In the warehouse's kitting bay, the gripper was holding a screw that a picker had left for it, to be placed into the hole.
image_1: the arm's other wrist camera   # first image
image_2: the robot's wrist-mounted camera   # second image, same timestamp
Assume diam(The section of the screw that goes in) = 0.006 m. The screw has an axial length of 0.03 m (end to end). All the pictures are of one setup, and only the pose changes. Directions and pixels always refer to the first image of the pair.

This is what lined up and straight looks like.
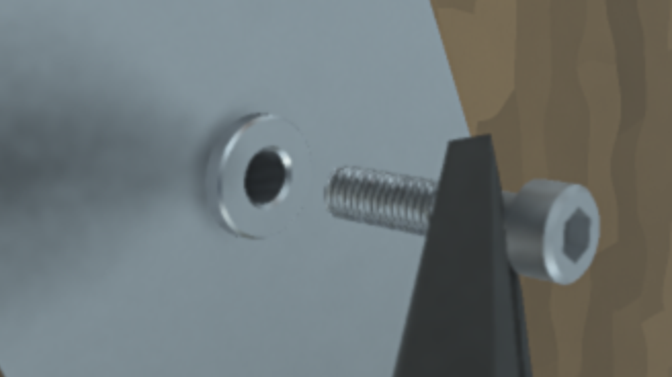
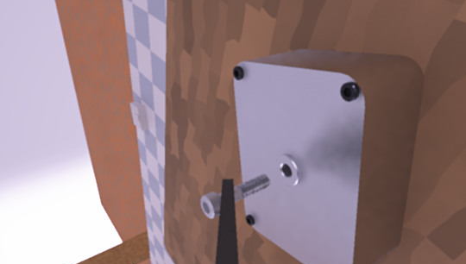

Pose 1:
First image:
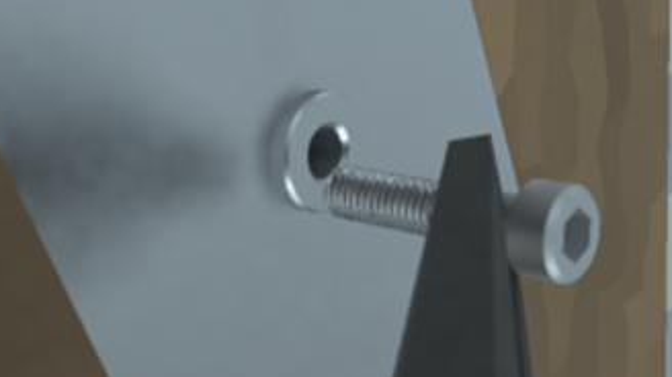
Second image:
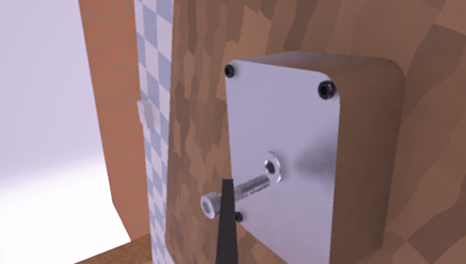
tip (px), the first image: (341, 191)
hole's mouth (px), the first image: (328, 152)
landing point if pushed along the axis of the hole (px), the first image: (288, 182)
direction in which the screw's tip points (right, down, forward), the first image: [-0.79, -0.06, 0.60]
